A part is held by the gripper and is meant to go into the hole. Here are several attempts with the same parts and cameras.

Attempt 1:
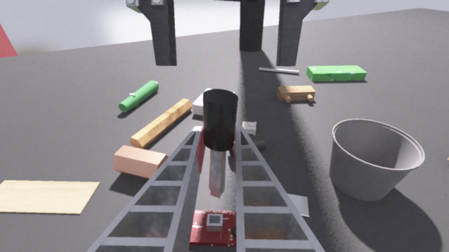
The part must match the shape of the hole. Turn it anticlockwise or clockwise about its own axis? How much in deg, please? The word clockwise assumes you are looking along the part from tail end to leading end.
anticlockwise, 20 deg
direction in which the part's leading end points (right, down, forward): [-0.05, 0.80, 0.60]

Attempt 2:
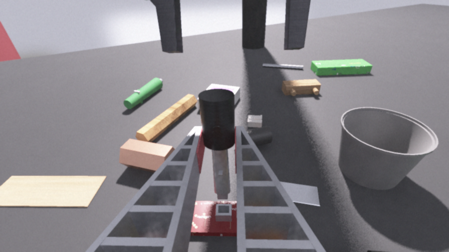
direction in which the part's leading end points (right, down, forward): [0.04, 0.82, 0.57]

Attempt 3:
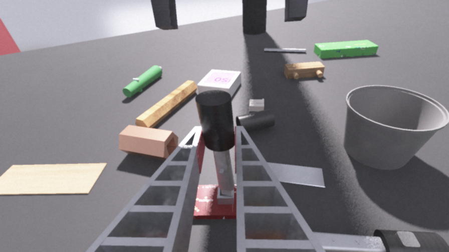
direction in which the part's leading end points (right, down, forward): [0.10, 0.78, 0.62]

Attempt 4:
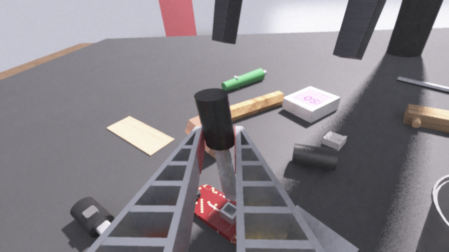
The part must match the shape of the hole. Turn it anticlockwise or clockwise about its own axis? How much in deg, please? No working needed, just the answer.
clockwise, 11 deg
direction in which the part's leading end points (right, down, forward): [0.15, 0.83, 0.54]
